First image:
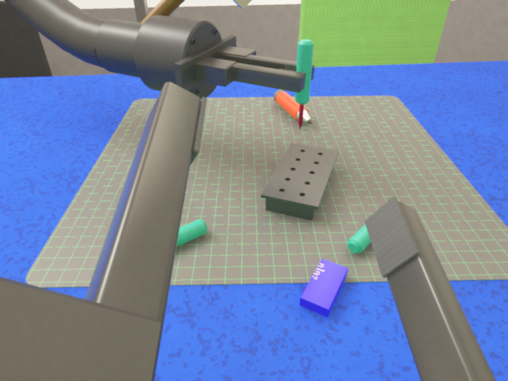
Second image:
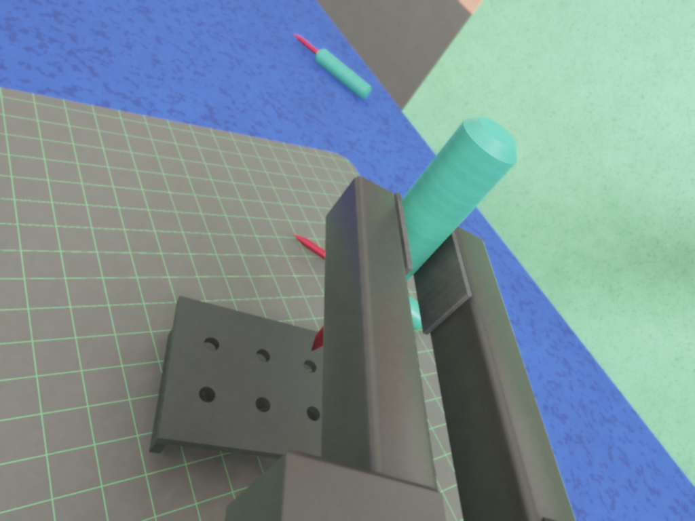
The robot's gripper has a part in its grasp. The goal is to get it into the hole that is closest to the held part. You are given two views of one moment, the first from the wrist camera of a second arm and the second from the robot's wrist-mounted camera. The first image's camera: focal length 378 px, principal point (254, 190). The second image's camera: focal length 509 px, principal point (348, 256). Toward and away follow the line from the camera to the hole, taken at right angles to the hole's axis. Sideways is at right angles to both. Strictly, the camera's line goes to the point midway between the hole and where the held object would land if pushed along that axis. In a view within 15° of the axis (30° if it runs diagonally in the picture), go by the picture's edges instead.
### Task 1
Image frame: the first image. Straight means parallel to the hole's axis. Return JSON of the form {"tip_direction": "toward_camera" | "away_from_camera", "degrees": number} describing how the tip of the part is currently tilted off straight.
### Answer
{"tip_direction": "toward_camera", "degrees": 2}
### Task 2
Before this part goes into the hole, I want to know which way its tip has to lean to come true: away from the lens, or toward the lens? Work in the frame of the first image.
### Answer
Away from the lens
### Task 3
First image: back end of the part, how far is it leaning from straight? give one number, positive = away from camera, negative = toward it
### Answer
+2°
